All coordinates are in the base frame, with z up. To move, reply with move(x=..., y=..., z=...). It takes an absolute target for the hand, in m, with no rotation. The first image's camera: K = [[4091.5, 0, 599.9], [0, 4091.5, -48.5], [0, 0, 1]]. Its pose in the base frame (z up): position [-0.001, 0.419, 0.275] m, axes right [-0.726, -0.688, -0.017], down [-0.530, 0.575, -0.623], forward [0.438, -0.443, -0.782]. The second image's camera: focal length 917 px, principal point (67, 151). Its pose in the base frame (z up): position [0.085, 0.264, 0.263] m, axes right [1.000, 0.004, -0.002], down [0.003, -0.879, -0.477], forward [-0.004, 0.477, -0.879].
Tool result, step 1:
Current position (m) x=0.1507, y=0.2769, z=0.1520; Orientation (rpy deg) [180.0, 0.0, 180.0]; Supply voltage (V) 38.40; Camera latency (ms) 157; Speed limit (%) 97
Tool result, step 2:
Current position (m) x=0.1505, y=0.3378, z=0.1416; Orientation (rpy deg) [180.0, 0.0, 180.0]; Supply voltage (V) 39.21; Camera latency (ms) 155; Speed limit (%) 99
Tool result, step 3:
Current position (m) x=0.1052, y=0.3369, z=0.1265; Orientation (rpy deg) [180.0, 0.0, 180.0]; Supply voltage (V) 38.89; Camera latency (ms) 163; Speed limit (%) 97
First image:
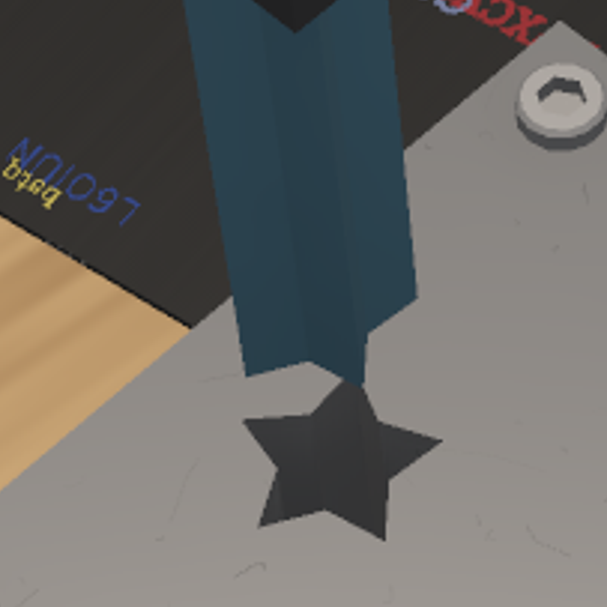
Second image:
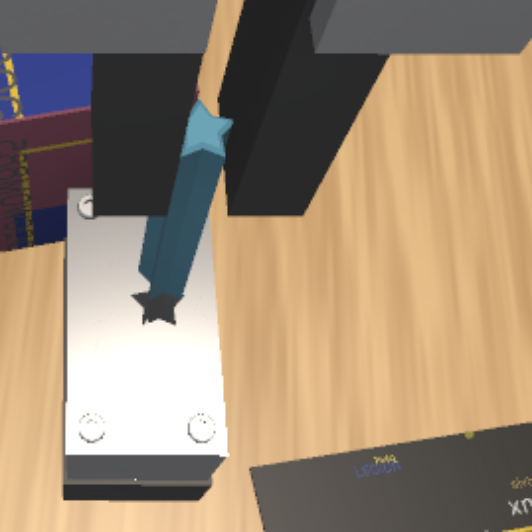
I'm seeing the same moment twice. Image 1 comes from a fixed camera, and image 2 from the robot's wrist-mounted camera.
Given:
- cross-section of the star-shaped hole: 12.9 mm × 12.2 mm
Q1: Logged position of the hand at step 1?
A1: x=0.1507, y=0.2769, z=0.1520
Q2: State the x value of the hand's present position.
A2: 0.1052
